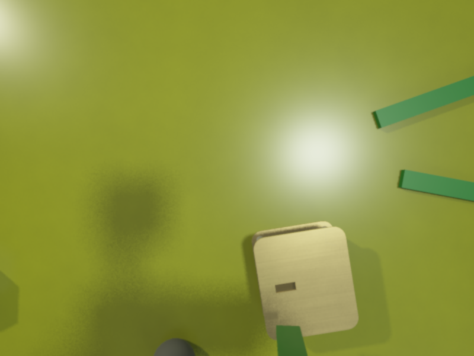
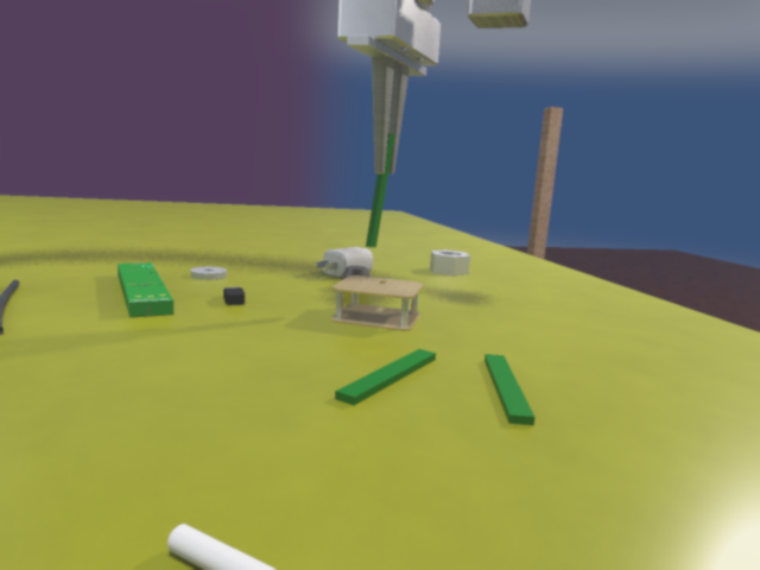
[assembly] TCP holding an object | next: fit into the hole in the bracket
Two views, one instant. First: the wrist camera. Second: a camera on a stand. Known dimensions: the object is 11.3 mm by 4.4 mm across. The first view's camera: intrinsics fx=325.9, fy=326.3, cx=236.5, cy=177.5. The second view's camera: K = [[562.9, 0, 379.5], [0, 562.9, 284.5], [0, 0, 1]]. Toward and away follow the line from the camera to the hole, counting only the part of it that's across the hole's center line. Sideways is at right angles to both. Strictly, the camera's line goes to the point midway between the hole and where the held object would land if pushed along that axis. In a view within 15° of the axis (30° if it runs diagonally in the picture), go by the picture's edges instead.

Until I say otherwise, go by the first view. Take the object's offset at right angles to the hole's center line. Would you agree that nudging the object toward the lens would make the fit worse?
No

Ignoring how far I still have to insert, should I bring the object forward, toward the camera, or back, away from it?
I should bring it forward.

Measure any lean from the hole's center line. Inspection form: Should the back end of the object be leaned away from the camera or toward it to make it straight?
The back end should be leaned 6° away from the camera.

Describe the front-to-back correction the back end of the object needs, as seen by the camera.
Leaning away from the camera

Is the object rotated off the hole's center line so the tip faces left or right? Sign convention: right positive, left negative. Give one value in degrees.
3

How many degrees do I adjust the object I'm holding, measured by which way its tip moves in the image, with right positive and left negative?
-3°

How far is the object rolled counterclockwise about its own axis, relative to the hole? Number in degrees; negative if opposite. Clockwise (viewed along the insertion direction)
-9

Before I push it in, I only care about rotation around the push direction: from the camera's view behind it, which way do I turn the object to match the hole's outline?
Counterclockwise
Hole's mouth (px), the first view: [285, 287]
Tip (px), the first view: [288, 330]
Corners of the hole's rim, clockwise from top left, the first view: [274, 284], [295, 281], [296, 289], [276, 293]
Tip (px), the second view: [370, 246]
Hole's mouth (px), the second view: [382, 282]
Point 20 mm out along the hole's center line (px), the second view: [384, 255]
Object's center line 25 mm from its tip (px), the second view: [376, 213]
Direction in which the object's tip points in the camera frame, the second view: [-0.17, 0.97, 0.16]
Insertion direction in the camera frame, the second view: [-0.06, 0.98, 0.21]
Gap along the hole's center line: 24.9 mm
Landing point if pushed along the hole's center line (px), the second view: [368, 279]
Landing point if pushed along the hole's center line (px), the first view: [281, 309]

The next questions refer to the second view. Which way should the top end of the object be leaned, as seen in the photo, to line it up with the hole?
Left
